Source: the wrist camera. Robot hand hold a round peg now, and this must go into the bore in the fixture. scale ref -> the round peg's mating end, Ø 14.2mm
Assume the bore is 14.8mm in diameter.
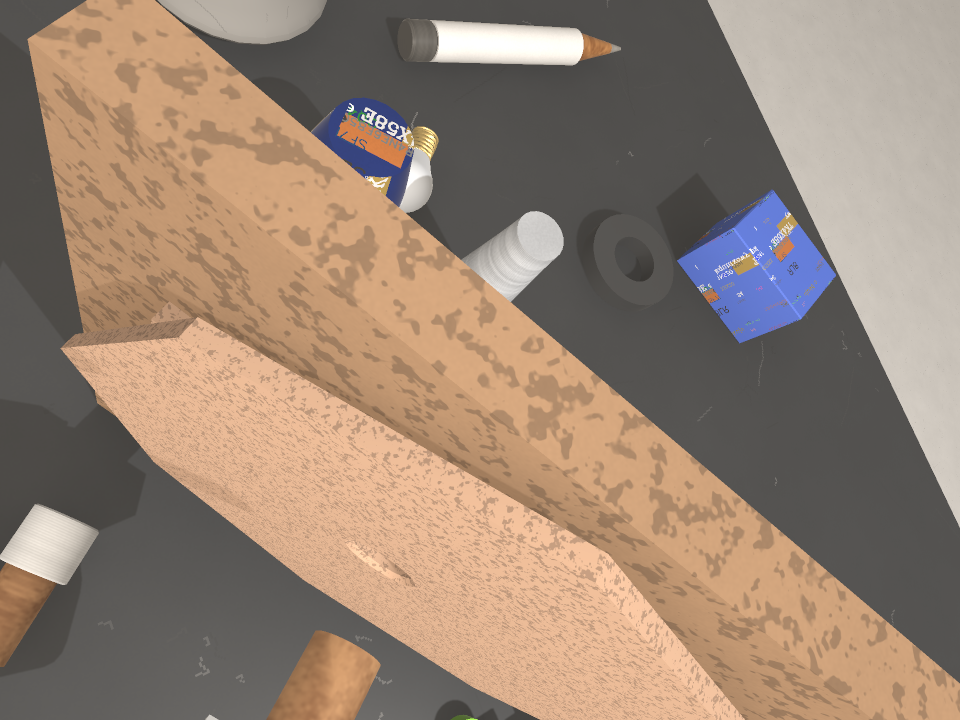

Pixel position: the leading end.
[347, 648]
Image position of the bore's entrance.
[379, 563]
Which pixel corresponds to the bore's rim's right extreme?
[409, 582]
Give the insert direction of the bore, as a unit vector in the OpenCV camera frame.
[0.49, -0.73, 0.47]
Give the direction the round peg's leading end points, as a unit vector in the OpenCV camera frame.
[0.39, -0.73, 0.56]
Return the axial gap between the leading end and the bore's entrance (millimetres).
17.3
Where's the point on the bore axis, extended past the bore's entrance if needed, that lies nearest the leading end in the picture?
[331, 639]
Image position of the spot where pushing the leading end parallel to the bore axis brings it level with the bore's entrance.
[396, 569]
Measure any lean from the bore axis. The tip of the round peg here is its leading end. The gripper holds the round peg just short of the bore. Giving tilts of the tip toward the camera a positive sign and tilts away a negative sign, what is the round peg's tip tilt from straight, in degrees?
-6°
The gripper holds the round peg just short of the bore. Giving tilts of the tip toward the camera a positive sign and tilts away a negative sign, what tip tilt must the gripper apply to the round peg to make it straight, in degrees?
+6°
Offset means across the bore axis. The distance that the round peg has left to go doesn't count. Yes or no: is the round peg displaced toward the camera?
Yes
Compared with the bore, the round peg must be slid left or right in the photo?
Left
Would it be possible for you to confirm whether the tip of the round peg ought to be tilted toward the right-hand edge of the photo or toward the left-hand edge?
It ought to be tilted toward the right-hand edge.
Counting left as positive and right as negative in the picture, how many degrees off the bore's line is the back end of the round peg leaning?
-5°
